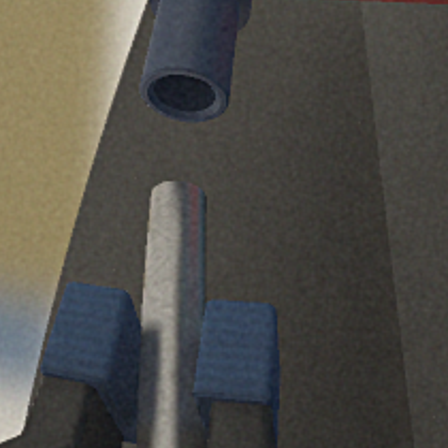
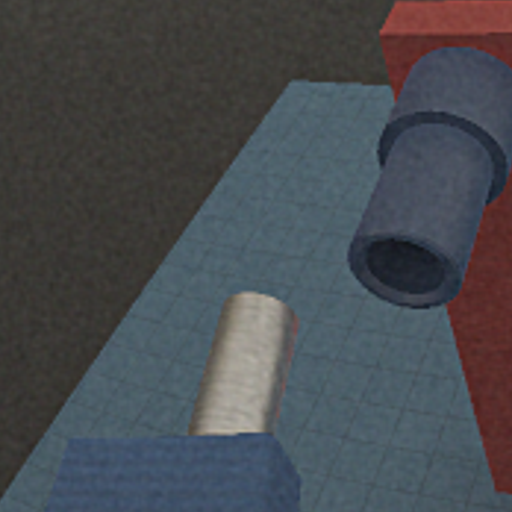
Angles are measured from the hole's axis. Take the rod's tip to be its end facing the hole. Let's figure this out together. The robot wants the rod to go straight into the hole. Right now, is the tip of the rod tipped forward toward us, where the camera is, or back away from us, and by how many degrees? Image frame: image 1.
Back away from us, 9 degrees.

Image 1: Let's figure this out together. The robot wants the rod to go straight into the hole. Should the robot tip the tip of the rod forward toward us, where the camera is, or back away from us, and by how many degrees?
Forward toward us, 9 degrees.

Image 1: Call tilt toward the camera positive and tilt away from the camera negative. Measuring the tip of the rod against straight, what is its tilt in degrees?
-9°

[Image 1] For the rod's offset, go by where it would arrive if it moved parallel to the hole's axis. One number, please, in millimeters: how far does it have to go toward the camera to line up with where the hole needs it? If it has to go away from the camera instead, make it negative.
+14.6 mm

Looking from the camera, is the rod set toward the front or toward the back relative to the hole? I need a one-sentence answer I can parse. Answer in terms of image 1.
It is set toward the back.

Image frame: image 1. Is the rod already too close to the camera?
No

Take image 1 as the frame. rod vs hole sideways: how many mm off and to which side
1.5 mm, right

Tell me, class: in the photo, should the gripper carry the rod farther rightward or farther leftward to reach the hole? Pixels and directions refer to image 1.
It should carry it farther leftward.

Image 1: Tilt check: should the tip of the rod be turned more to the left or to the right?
right

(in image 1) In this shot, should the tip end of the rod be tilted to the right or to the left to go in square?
It should be tilted to the right.
